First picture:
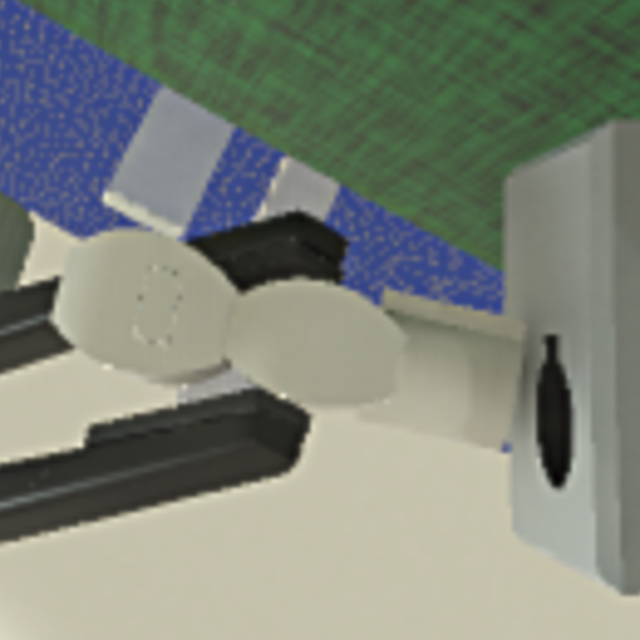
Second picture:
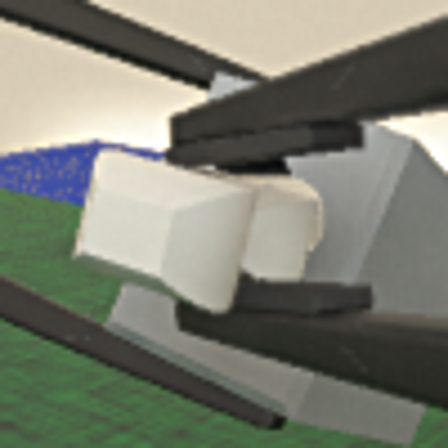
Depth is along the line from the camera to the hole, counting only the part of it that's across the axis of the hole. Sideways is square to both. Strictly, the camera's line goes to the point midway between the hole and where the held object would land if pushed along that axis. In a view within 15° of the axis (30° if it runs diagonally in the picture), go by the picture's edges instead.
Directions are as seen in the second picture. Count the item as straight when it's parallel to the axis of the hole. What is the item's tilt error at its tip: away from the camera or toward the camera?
The tip is off by 11° away from the camera.
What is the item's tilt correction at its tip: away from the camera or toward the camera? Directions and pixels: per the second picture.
The tip needs 11° toward the camera.
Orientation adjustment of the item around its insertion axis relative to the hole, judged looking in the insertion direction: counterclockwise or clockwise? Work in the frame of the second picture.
clockwise
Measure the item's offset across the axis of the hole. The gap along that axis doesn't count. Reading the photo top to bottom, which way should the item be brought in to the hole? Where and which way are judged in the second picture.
Toward the top
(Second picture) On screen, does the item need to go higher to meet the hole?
Yes
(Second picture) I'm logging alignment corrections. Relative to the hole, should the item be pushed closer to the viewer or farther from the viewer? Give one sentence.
It should be pushed farther from the viewer.
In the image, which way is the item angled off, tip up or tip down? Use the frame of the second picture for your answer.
Tip up
